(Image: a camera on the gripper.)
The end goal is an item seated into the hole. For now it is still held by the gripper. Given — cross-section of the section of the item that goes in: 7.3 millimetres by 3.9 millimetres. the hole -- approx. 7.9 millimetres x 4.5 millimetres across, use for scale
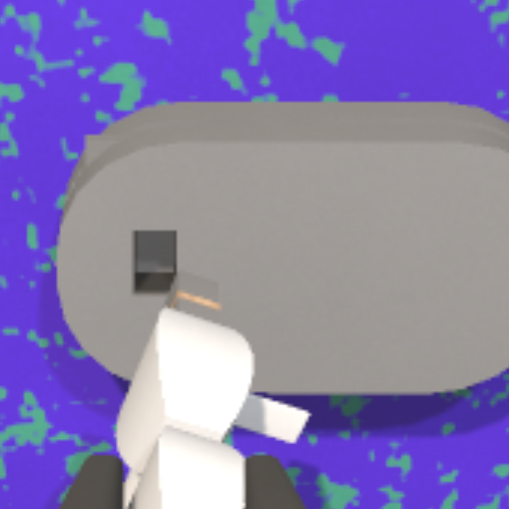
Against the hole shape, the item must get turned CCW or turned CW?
CCW
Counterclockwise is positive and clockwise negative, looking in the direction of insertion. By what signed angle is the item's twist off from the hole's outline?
-20°
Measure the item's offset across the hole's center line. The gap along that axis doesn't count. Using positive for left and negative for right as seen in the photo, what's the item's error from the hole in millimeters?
-3 mm
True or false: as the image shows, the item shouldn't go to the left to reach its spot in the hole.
False
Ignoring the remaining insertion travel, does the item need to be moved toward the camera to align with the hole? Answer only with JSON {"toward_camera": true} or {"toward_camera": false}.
{"toward_camera": false}
